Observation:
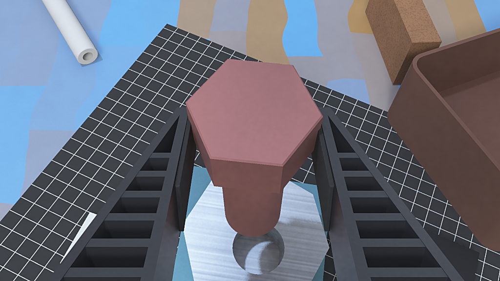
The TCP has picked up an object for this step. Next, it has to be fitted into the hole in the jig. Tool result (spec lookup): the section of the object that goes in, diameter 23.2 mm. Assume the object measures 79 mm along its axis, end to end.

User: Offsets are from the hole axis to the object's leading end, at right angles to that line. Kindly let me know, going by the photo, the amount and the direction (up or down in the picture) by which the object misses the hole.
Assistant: Up, 9.2 mm
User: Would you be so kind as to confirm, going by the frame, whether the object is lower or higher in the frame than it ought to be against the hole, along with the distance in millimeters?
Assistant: Higher, 9.2 mm
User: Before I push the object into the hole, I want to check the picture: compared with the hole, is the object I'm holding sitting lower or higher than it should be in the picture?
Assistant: higher
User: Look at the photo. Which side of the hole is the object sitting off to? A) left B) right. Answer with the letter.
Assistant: A
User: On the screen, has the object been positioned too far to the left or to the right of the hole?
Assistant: It has been positioned too far to the left.
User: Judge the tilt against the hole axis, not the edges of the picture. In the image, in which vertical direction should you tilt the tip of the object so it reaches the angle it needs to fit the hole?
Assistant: Up
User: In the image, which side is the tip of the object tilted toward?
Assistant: Right
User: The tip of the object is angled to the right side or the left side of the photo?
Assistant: It is angled to the right side.
